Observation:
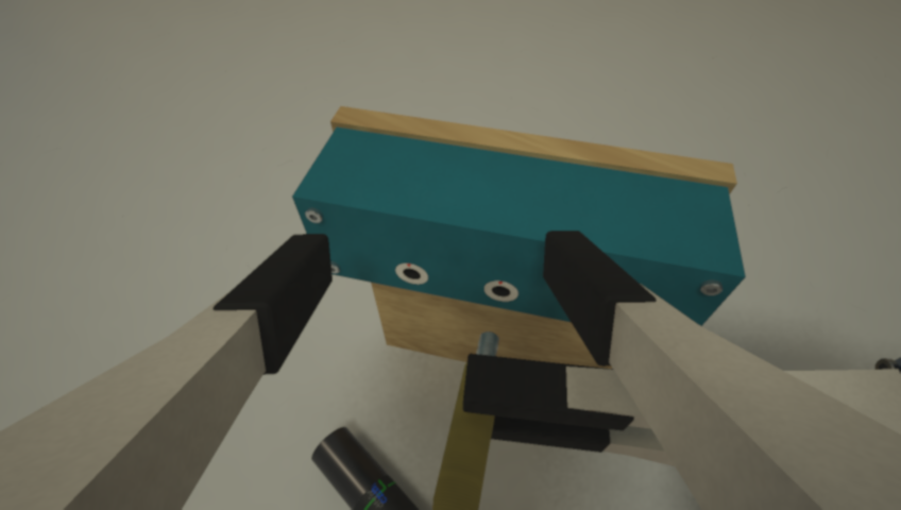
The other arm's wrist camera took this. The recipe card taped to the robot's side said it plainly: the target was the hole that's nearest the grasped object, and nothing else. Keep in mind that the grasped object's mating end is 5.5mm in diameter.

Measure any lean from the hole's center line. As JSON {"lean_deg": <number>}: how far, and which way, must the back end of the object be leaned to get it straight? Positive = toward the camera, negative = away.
{"lean_deg": -5}
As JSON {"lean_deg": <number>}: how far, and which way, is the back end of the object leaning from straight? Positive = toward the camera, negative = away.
{"lean_deg": 5}
